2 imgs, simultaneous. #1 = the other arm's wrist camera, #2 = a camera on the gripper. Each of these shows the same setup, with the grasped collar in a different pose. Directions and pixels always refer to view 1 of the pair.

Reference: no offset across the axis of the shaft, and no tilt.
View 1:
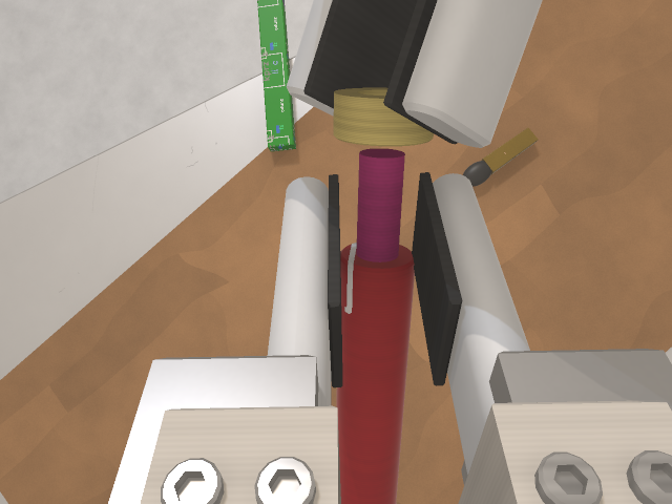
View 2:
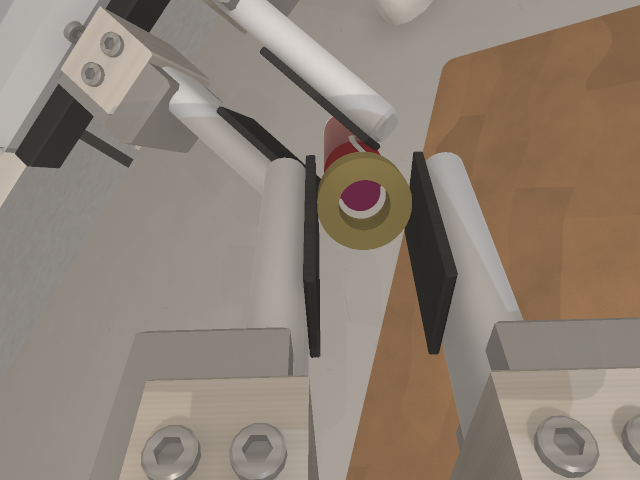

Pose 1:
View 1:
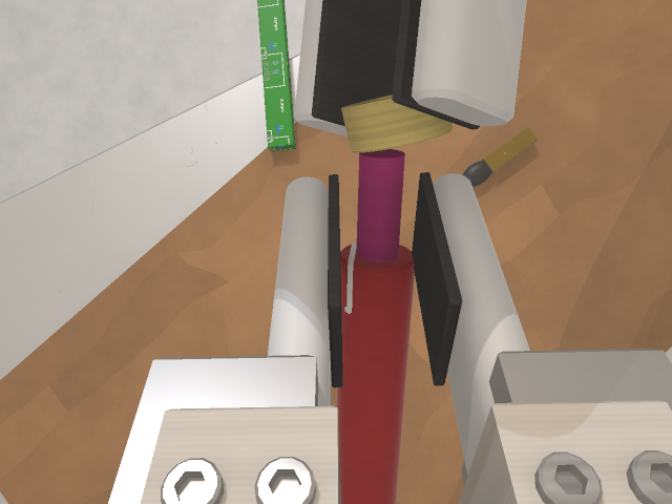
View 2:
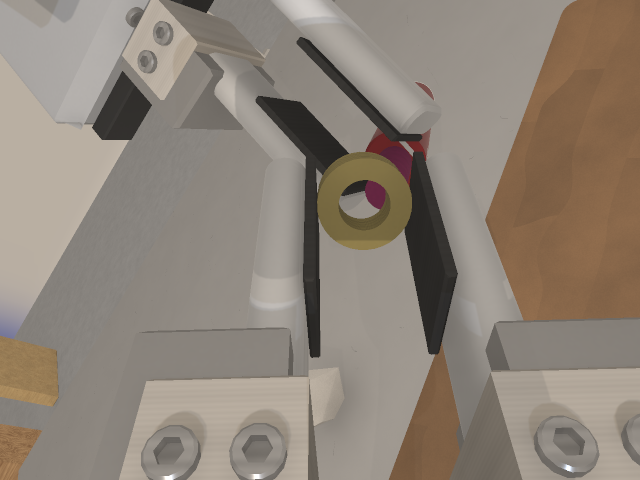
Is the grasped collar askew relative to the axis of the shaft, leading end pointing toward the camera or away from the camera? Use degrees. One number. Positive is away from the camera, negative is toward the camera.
-4.2

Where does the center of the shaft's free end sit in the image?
(382, 153)

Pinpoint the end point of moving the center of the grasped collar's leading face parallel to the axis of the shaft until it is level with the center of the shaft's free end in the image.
(399, 157)

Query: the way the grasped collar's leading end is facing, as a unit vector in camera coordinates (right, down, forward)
[0.22, 0.93, 0.29]

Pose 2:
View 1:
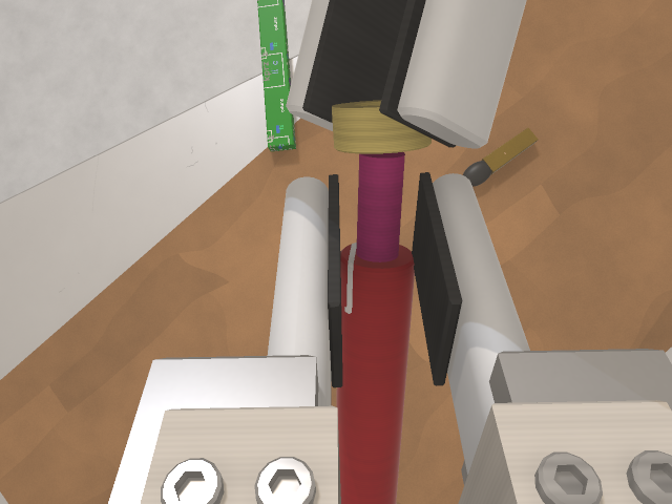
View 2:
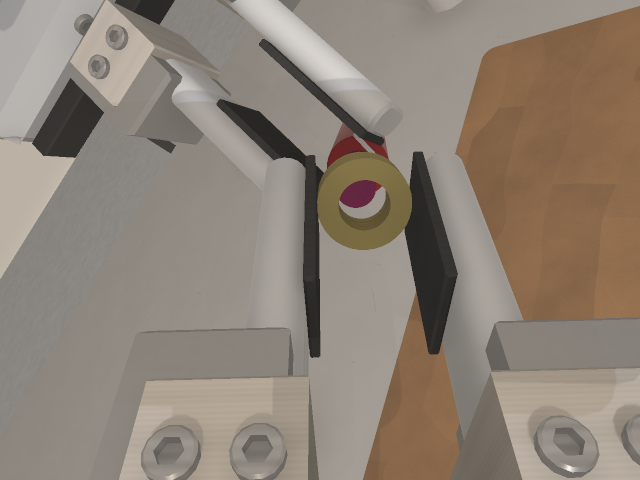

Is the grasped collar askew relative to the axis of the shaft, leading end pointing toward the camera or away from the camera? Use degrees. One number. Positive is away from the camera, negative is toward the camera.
-2.8

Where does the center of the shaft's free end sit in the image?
(382, 153)

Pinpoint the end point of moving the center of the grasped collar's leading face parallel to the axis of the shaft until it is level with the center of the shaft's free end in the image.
(382, 151)

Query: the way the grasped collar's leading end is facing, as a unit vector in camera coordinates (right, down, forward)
[0.06, 0.94, 0.34]

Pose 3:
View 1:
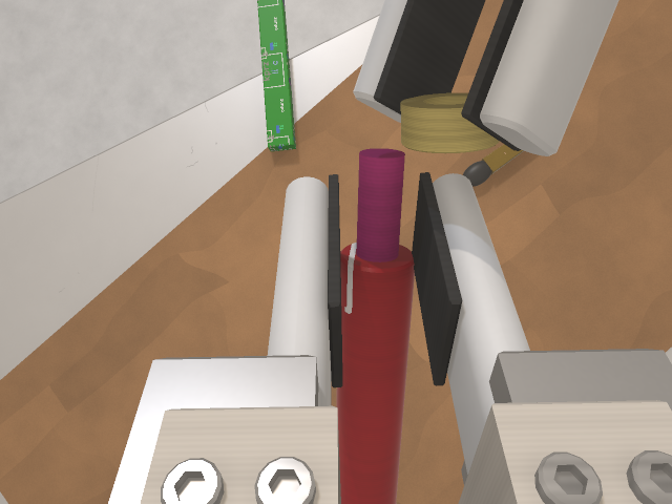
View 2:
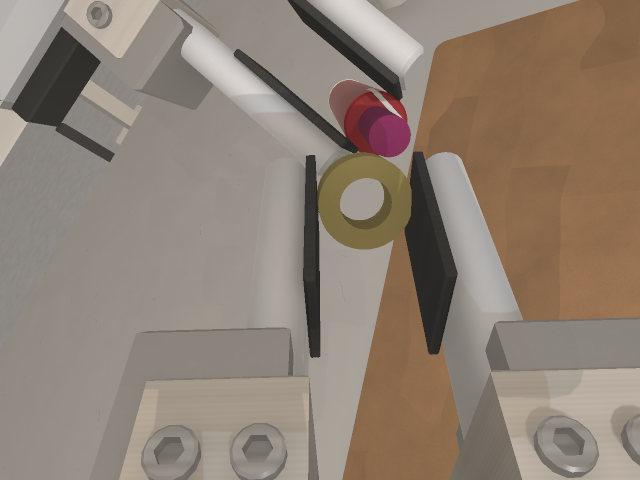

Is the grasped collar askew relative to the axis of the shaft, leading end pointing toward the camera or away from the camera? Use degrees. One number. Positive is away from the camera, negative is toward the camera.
2.1

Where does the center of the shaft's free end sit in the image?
(382, 153)

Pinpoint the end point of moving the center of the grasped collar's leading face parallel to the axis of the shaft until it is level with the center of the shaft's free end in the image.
(448, 150)

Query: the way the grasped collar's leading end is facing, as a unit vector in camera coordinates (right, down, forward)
[0.07, 0.91, 0.41]
